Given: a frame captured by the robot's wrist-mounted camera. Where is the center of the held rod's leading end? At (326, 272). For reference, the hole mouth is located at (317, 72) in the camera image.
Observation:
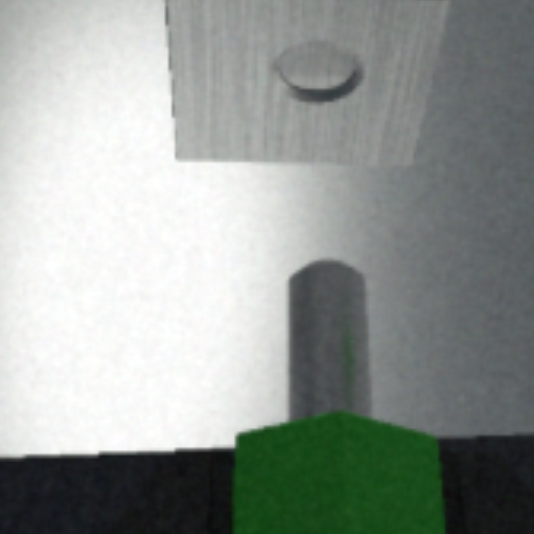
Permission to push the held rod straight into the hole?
Yes. It's lined up and straight, so slide it straight in.
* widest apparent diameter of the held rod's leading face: 51 px
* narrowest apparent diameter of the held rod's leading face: 26 px
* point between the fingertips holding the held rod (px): (330, 465)
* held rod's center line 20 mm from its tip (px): (330, 425)
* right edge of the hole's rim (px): (357, 71)
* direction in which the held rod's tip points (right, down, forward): [0.00, -0.85, 0.53]
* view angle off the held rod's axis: 59°
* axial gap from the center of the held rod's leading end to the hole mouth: 31.8 mm
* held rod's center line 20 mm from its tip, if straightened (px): (330, 425)
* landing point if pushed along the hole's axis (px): (319, 73)
